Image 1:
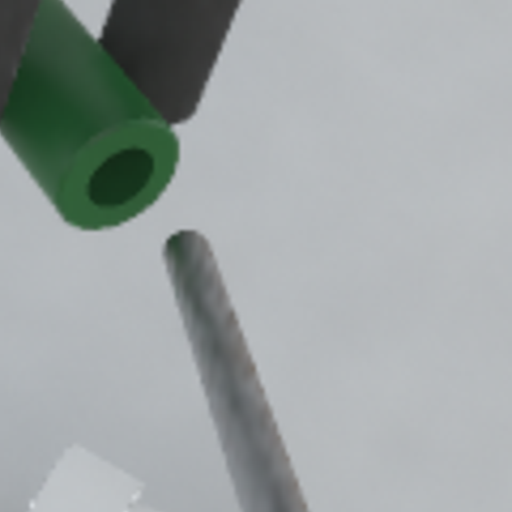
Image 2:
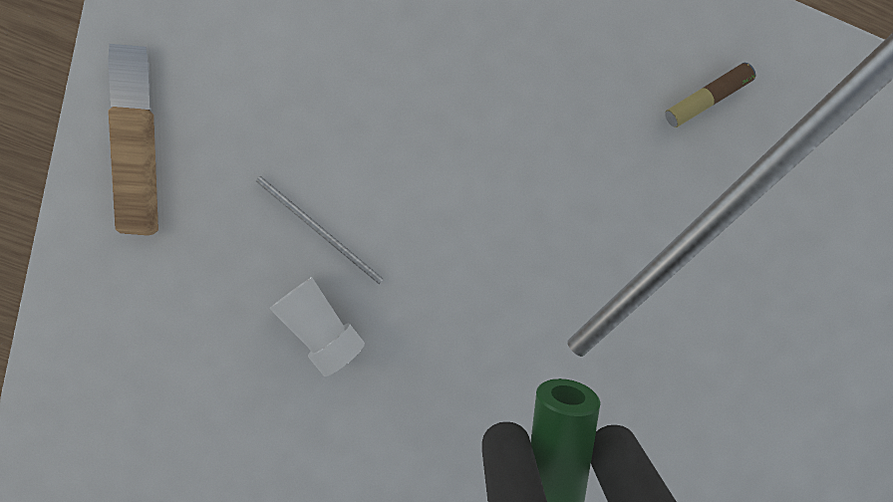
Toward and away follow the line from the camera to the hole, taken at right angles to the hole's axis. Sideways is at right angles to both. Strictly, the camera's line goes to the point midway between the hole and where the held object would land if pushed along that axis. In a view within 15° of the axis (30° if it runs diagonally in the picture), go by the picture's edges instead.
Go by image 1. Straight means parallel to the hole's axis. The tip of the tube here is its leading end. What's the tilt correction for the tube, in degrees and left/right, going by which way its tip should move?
8° left
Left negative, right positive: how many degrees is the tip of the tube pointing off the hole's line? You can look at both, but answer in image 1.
8°
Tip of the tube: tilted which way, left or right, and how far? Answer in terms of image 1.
8° to the right
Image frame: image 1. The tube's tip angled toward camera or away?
away
